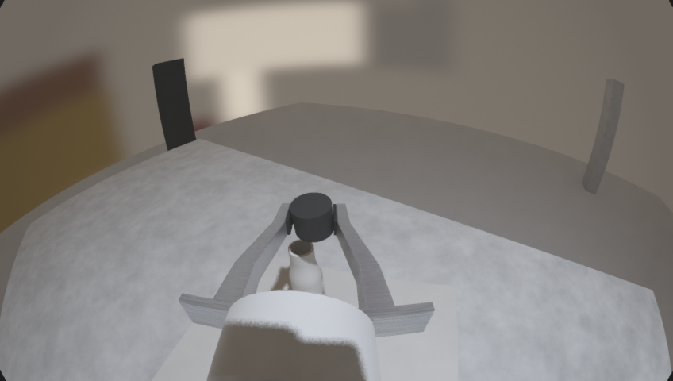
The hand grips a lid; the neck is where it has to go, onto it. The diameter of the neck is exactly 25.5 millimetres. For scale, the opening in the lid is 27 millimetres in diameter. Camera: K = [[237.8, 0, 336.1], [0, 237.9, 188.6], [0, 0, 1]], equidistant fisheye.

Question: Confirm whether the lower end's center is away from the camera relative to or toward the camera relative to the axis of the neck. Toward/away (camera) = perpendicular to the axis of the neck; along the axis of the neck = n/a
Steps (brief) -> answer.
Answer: Lower end at [314, 228], neck at [300, 247]
Gap along the axis ≈ 36.9 mm
Pushed straight on, it lands at [317, 259]
Its miss has a component of 14.4 px toward the camera
Scale that way ≈ 0.74 px/mm
Offset = 14.4 / 0.74 = 19.5 mm
Answer: toward
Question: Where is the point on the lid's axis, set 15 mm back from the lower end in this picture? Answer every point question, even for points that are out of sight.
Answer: [312, 214]
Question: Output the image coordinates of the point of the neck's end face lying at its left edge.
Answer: [288, 248]
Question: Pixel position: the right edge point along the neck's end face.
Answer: [313, 246]
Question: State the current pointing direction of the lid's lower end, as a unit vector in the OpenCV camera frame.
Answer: [0.07, 0.83, 0.56]
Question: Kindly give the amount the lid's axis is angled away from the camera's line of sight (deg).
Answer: 47
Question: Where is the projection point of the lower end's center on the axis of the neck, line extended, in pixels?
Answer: [296, 216]
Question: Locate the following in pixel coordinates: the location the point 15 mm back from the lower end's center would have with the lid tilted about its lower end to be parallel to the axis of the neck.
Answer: [313, 213]
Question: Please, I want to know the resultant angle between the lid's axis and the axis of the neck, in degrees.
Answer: 5
